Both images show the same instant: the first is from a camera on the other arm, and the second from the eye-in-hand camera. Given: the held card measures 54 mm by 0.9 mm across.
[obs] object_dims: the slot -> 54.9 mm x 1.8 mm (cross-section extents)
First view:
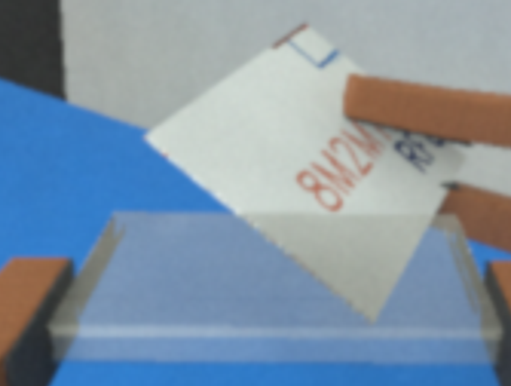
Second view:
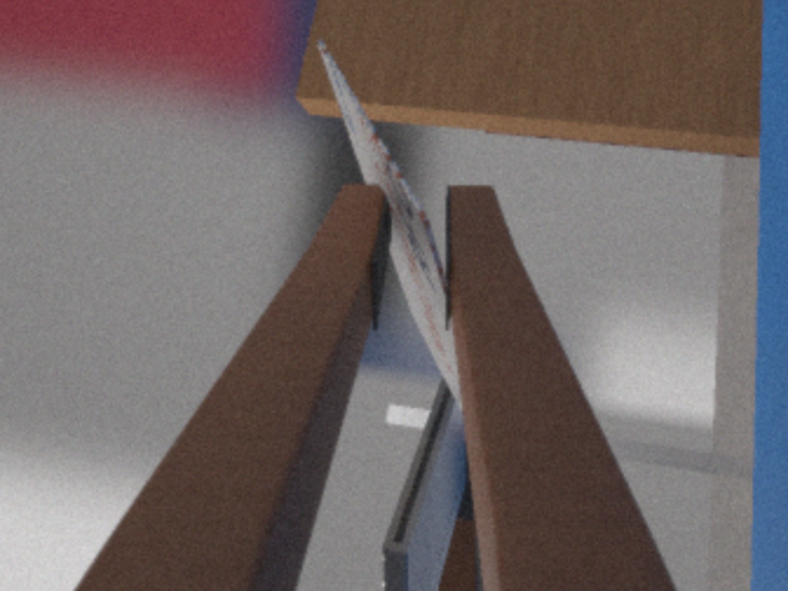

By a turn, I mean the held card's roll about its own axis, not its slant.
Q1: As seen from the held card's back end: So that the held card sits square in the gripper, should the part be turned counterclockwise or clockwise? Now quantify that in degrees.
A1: Clockwise, 23.8°
